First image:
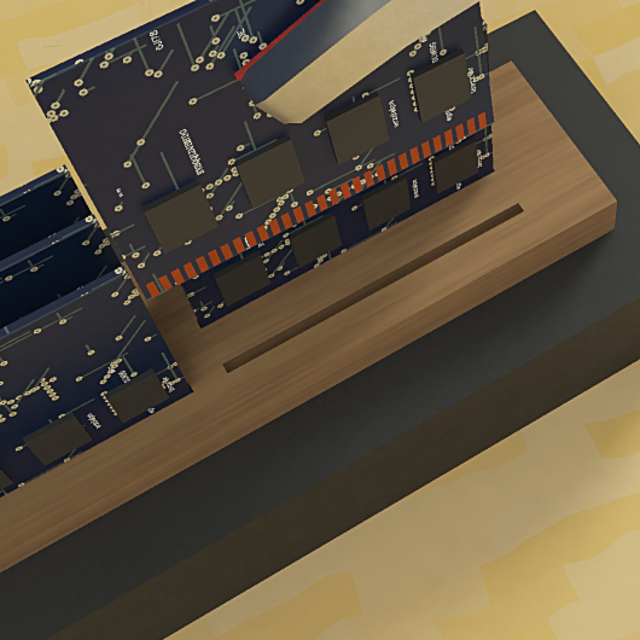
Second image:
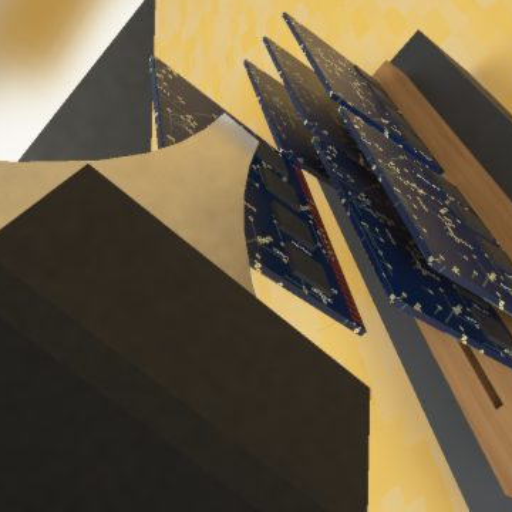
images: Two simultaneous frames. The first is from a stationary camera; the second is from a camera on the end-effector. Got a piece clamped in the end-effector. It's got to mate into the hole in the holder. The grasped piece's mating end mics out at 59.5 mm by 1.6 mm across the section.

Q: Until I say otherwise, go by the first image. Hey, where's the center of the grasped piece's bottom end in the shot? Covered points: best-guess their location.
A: [323, 206]
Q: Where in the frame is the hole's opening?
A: [377, 285]
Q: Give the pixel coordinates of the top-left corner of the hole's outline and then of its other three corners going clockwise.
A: [224, 362], [515, 204], [521, 212], [230, 372]
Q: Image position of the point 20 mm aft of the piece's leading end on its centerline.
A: [298, 126]
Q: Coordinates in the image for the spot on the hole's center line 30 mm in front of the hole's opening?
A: [358, 199]
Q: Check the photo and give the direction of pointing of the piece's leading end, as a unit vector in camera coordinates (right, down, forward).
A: [0.05, 0.49, 0.87]
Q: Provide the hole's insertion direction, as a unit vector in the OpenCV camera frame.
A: [-0.01, 0.43, 0.90]
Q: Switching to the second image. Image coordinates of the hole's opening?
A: [444, 310]
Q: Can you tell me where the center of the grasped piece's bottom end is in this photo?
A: [327, 240]
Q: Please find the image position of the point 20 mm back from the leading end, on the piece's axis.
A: [266, 197]
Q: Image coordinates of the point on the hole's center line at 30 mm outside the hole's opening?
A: [360, 263]
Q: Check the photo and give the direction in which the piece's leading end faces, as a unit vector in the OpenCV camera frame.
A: [0.67, 0.52, 0.53]
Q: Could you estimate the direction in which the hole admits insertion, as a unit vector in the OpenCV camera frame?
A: [0.73, 0.45, 0.51]
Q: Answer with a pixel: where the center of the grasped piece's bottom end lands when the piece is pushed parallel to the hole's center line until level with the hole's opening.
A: [429, 298]
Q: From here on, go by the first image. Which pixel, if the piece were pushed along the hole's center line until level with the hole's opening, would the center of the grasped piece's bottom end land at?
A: [350, 311]
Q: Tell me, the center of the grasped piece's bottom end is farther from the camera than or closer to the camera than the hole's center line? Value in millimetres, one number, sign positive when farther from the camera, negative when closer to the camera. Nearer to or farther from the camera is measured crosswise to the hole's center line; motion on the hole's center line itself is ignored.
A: -3.8
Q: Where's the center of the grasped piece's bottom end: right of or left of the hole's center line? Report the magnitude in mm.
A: 5.5 mm left
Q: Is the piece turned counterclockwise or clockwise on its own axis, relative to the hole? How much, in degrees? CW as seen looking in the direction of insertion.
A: 1° clockwise
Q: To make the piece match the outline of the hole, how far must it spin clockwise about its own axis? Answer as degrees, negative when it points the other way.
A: -1
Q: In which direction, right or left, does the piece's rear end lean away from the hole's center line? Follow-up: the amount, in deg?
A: 2° left
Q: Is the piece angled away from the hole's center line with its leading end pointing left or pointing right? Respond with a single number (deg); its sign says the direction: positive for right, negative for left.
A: 2
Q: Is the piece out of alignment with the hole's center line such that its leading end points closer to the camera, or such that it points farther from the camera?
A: closer
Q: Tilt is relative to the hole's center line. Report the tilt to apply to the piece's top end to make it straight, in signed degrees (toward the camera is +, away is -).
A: +5°
